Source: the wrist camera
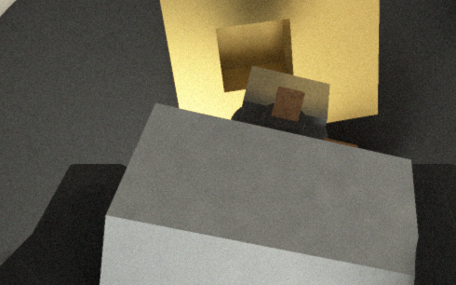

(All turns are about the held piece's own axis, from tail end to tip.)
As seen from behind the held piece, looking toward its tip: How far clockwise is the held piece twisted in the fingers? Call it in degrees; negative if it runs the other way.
16
